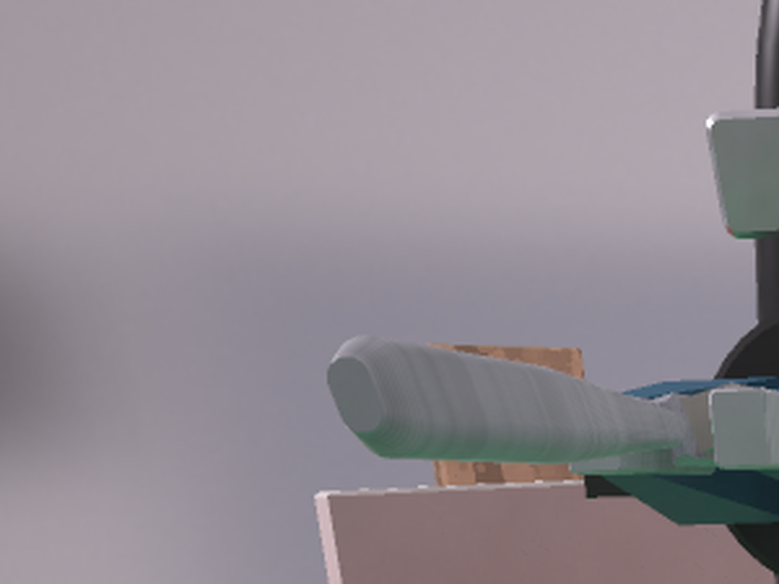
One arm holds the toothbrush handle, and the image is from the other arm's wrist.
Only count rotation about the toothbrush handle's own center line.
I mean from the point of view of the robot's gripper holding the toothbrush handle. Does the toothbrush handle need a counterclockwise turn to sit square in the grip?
yes
